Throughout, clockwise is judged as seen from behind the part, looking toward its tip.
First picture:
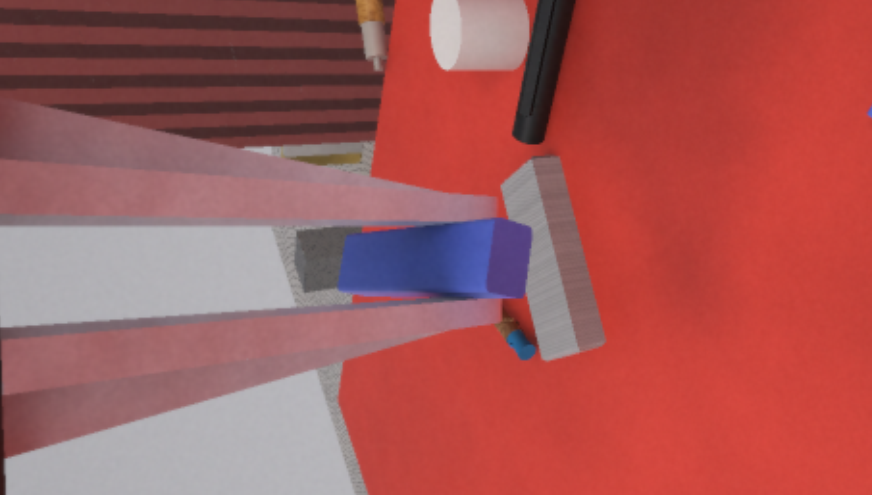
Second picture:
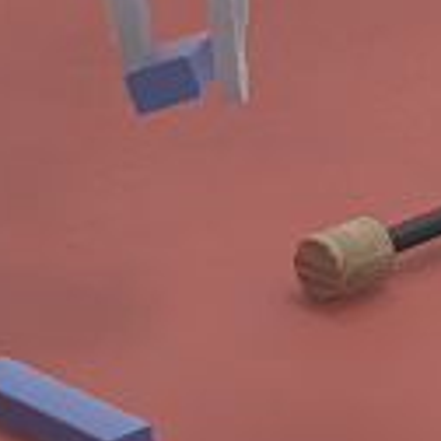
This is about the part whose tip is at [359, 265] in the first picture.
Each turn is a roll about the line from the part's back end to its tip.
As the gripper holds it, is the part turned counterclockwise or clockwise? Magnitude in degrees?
Clockwise, 13 degrees
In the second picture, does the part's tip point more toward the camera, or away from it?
Toward
